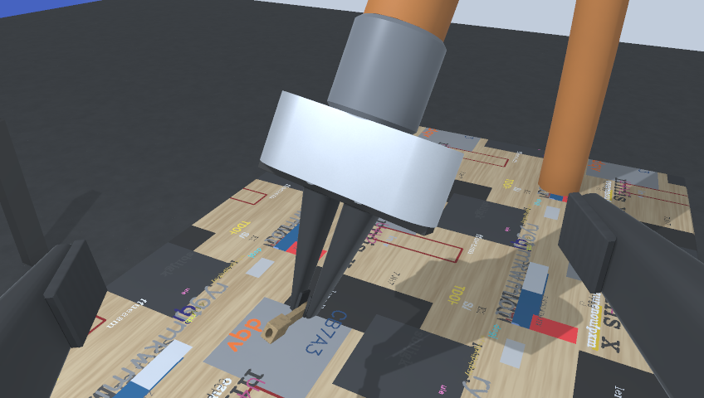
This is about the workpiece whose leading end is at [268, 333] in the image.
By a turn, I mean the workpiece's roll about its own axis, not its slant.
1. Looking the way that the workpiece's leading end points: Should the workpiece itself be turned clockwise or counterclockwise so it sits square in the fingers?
clockwise
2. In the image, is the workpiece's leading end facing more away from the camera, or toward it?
toward
